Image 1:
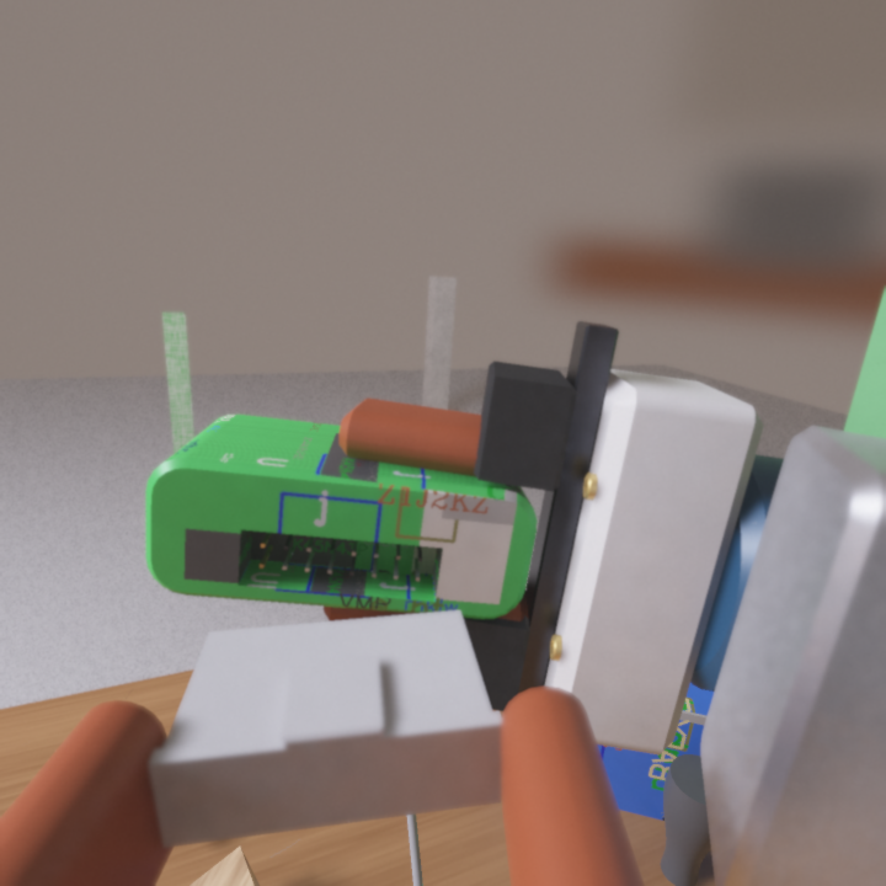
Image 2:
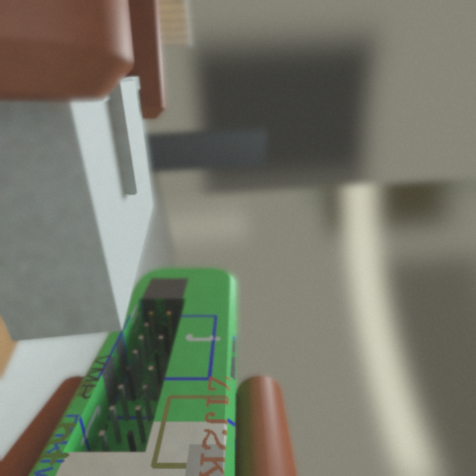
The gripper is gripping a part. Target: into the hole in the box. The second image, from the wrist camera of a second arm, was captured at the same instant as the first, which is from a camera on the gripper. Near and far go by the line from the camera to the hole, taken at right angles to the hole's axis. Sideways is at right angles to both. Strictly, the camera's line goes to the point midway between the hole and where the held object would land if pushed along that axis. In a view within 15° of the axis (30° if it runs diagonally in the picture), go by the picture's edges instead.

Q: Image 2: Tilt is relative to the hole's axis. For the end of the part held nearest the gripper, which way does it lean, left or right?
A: left
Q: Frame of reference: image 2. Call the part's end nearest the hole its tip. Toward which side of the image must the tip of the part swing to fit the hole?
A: Left
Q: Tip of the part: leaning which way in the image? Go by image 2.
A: Right
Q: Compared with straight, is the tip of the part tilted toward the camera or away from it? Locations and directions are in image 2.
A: The tip is tilted 4° away from the camera.
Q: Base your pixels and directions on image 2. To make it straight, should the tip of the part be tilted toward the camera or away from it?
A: The tip should be tilted 4° toward the camera.
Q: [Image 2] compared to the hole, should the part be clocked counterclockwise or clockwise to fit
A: clockwise
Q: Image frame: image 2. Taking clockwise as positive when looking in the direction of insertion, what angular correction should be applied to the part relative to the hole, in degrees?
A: 8°
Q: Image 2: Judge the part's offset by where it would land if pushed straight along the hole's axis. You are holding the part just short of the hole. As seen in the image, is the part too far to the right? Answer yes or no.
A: No
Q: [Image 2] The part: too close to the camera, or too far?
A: Too close
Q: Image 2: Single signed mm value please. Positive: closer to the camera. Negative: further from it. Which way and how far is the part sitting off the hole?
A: 1.2
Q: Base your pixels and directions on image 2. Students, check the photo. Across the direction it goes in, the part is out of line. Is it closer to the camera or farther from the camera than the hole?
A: Closer
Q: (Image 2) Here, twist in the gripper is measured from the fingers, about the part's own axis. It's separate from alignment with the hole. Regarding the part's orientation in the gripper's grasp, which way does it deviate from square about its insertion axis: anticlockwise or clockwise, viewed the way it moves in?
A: Clockwise
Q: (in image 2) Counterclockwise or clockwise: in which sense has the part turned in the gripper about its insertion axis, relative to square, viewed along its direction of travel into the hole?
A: Clockwise
